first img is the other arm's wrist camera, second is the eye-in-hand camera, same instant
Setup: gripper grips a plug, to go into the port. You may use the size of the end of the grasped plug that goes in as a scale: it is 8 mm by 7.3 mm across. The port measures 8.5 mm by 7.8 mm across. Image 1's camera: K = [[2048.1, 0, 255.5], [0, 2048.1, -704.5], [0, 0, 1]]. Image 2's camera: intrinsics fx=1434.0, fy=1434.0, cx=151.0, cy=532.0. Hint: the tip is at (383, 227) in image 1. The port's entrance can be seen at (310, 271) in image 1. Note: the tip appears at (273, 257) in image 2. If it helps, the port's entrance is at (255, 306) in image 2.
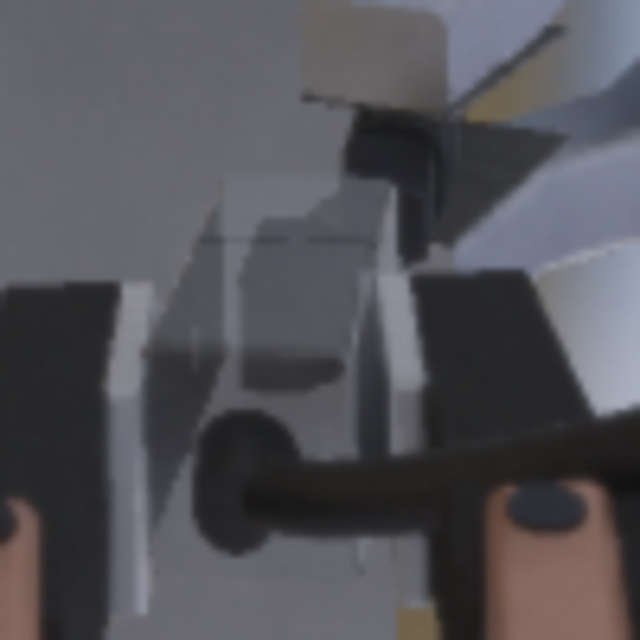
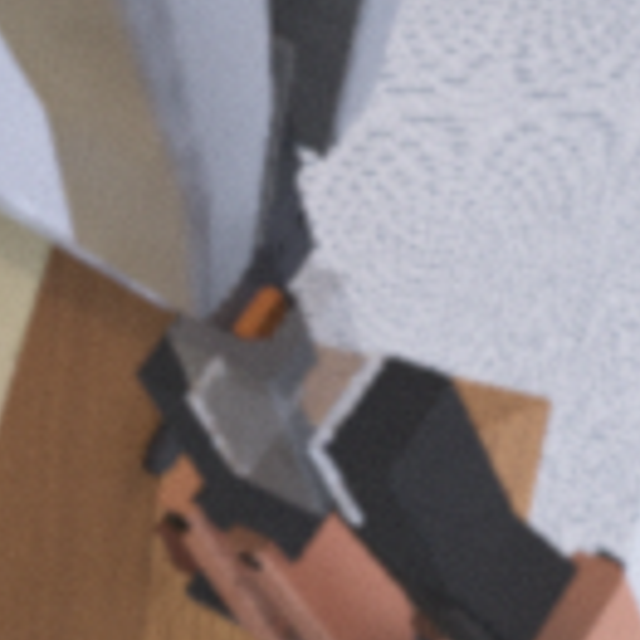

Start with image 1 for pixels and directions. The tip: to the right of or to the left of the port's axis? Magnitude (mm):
4.8 mm right
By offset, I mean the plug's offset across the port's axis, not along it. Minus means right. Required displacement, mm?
4.8 mm
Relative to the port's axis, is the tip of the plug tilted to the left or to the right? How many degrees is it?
0°
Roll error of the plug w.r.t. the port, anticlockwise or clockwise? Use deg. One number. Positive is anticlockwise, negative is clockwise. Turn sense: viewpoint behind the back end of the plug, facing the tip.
0
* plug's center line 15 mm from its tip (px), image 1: (398, 165)
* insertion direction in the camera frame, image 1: [-0.16, -0.06, -0.99]
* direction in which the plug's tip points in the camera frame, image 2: [0.28, 0.45, 0.85]
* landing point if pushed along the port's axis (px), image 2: (294, 319)
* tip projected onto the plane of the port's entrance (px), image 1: (370, 279)
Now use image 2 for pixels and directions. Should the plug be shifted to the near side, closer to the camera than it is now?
No
